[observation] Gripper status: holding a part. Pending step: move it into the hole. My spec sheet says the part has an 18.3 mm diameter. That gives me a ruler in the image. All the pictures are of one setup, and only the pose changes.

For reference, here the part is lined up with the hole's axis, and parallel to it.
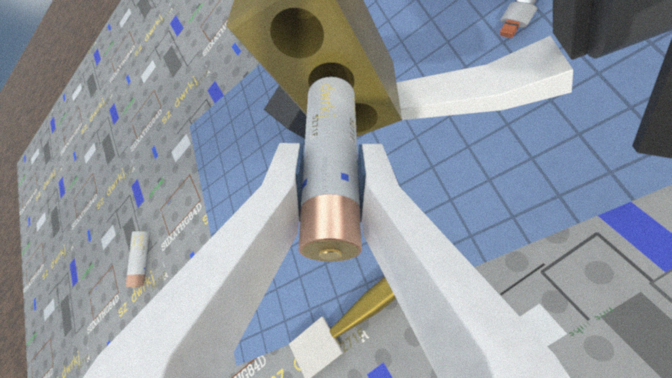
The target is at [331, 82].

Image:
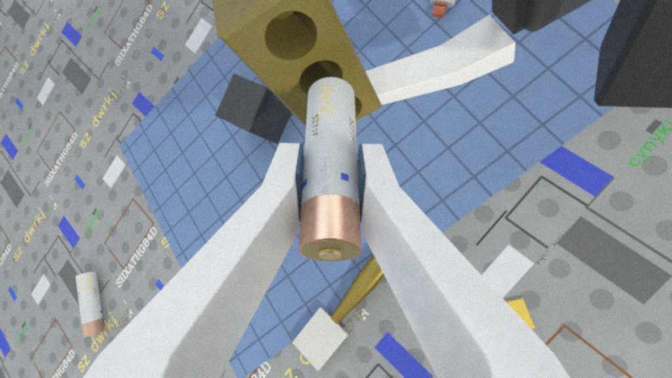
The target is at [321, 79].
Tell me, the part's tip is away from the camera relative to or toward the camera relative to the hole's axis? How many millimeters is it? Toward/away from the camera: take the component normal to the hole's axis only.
Toward, 2 mm
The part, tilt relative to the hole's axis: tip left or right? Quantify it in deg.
Right, 14.5 degrees
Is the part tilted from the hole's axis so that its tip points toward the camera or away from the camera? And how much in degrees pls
Away, 6.5 degrees
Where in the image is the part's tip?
[331, 95]
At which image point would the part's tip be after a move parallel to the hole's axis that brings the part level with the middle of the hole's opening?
[323, 74]

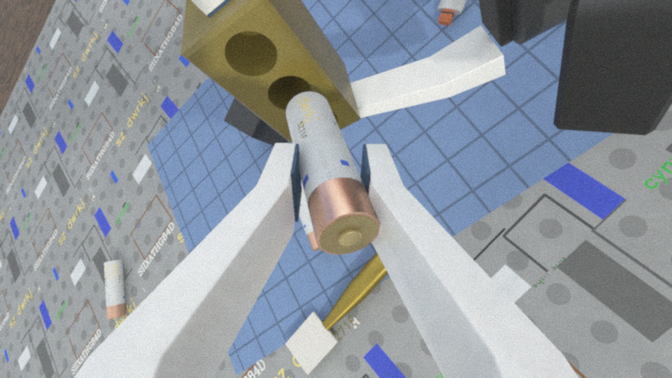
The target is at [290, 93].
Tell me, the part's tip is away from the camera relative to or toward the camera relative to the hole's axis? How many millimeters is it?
0 mm
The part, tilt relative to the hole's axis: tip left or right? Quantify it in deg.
Left, 3.9 degrees
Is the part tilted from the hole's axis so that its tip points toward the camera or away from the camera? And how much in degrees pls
Away, 13.8 degrees
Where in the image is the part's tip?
[307, 111]
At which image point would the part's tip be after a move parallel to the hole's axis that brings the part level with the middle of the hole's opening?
[304, 91]

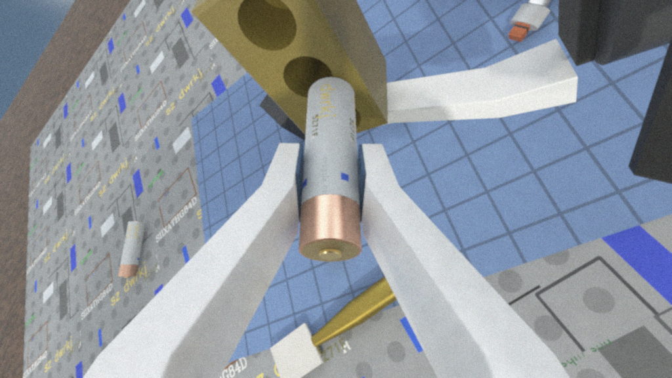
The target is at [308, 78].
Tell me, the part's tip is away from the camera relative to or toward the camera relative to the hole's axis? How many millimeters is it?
Away, 6 mm
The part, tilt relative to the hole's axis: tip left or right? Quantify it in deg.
Left, 3.9 degrees
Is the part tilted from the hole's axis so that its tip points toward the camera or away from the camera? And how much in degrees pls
Away, 0.6 degrees
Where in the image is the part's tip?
[331, 95]
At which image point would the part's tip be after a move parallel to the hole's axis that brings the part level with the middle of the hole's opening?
[331, 94]

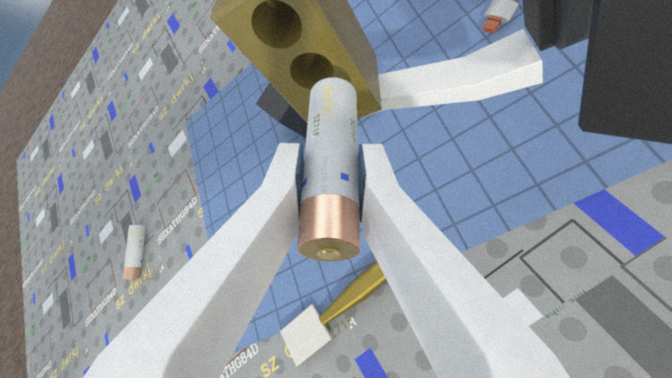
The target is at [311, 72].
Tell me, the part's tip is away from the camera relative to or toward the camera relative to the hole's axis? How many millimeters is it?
Toward, 3 mm
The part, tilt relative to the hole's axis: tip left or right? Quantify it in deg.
Right, 1.2 degrees
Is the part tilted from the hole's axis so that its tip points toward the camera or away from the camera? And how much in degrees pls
Away, 0.3 degrees
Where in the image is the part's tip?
[333, 96]
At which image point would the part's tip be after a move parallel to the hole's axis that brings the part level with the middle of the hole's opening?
[333, 67]

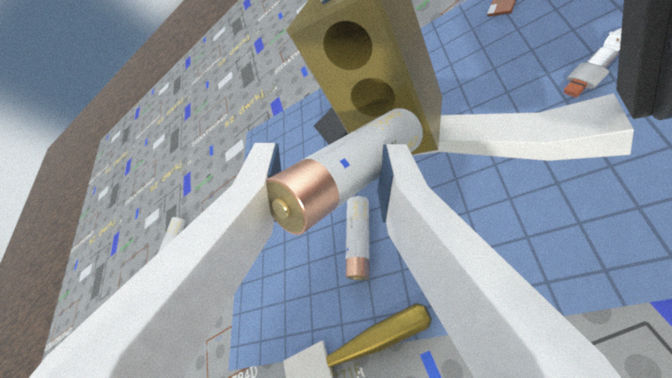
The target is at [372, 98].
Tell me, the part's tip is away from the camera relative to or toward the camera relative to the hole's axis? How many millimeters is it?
Away, 4 mm
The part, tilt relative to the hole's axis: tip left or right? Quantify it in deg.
Right, 27.2 degrees
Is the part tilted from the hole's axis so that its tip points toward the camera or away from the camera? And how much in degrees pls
Away, 11.2 degrees
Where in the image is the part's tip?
[402, 130]
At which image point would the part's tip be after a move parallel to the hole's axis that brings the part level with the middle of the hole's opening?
[405, 113]

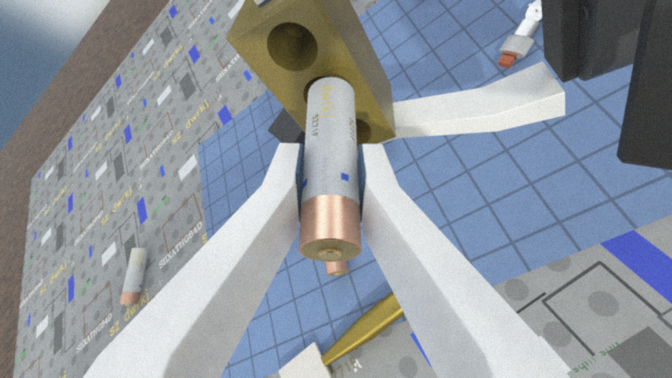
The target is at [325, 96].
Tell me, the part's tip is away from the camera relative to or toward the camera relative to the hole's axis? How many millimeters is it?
Toward, 5 mm
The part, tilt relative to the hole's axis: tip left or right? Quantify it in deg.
Left, 3.2 degrees
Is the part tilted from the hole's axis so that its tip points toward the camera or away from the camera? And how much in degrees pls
Toward, 5.3 degrees
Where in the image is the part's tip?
[331, 95]
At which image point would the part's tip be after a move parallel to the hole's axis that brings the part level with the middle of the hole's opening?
[332, 85]

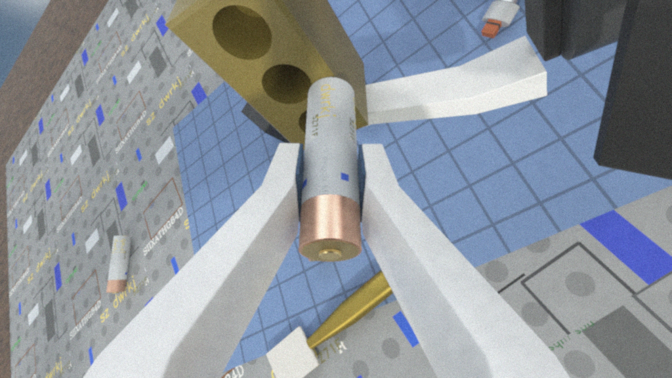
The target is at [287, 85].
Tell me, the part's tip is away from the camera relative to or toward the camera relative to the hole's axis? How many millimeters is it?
Away, 3 mm
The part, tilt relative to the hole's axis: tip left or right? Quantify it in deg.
0.0 degrees
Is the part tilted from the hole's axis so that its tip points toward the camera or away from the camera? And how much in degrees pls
0.0 degrees
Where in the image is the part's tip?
[331, 95]
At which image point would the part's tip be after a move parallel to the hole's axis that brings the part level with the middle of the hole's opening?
[331, 95]
